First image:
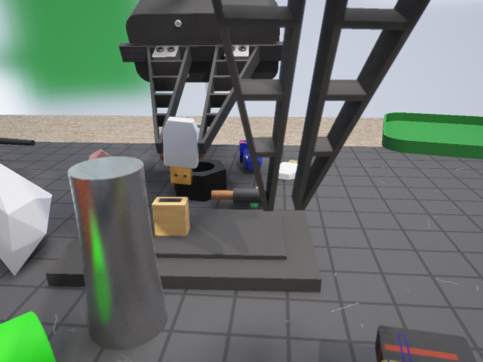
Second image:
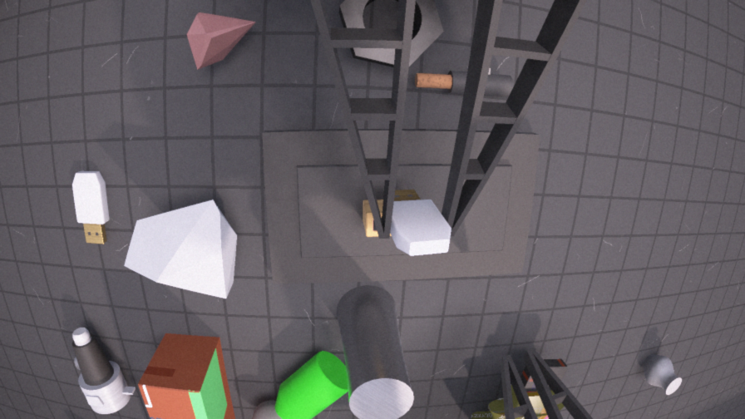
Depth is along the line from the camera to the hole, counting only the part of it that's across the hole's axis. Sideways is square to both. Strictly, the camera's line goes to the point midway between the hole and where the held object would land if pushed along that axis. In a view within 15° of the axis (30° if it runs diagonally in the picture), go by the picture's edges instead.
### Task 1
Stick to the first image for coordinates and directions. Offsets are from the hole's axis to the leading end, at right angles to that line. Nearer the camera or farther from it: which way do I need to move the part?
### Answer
Nearer the camera.
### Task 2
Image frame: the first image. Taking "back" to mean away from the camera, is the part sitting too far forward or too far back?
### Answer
too far back
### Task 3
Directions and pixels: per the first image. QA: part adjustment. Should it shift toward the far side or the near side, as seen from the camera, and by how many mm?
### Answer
Near side, 13.3 mm
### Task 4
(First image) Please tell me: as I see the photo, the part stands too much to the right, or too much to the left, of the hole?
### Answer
Too much to the right
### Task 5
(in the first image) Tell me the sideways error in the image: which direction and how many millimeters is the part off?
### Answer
Right, 7.1 mm
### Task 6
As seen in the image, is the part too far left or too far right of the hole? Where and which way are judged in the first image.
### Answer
Too far right
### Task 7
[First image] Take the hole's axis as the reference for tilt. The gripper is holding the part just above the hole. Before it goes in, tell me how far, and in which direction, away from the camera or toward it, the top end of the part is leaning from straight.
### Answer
10.9 degrees, toward the camera
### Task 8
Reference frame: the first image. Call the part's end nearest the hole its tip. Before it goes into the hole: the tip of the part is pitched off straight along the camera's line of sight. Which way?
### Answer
Away from the lens
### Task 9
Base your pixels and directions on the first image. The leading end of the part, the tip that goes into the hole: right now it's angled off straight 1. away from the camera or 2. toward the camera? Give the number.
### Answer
1
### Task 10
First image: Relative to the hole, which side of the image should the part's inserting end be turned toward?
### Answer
Right
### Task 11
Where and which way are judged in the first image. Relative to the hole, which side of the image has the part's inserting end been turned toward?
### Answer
Left
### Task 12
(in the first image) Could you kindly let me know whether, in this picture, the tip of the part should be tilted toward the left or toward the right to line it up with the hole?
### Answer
The tip should be tilted toward the right.
